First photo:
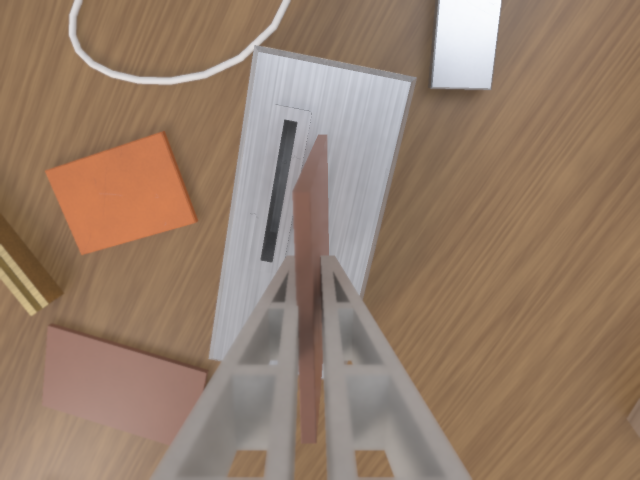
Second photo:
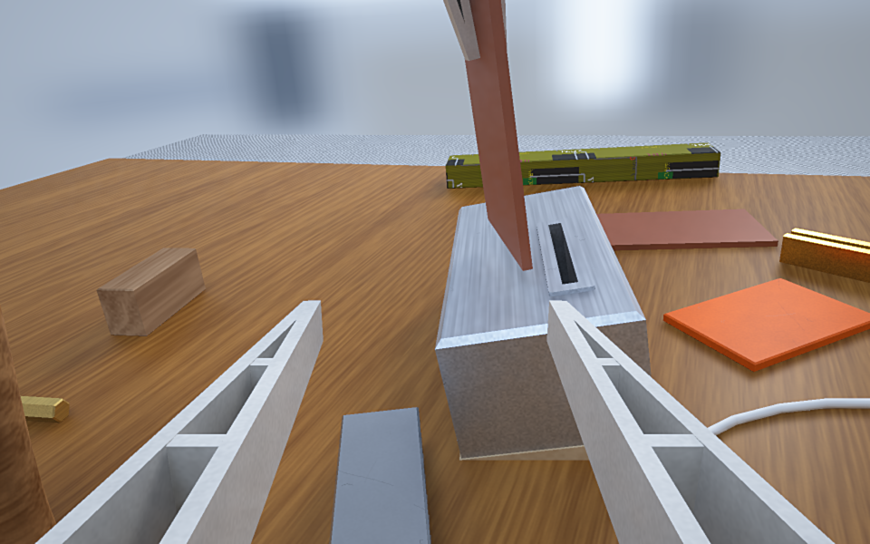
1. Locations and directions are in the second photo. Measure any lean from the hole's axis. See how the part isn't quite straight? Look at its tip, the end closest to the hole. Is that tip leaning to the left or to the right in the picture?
Left
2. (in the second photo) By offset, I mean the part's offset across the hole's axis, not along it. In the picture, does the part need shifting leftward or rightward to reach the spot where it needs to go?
It needs shifting rightward.
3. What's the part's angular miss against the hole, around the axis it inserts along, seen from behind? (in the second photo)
12 degrees counterclockwise
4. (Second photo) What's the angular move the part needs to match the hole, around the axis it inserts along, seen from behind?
12 degrees clockwise
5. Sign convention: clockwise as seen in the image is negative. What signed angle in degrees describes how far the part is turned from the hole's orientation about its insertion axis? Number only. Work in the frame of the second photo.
12
